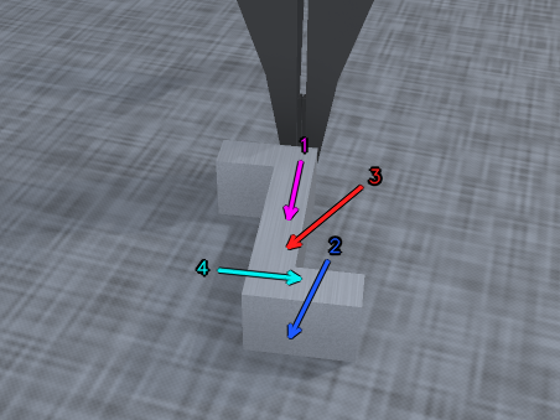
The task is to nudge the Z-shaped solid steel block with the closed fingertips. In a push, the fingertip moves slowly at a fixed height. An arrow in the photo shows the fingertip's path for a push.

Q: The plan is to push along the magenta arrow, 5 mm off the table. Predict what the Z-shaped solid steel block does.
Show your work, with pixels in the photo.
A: The push goes from (300, 162) to (288, 218).
In the photo, it goes mostly down.
The center of mass is at (283, 240). Projected to the push's height, it's at (283, 257).
The push's line passes through the center of mass.
Pushing down, through the center of mass, slides it with almost no turn.
Answer: It slides along with almost no turn.
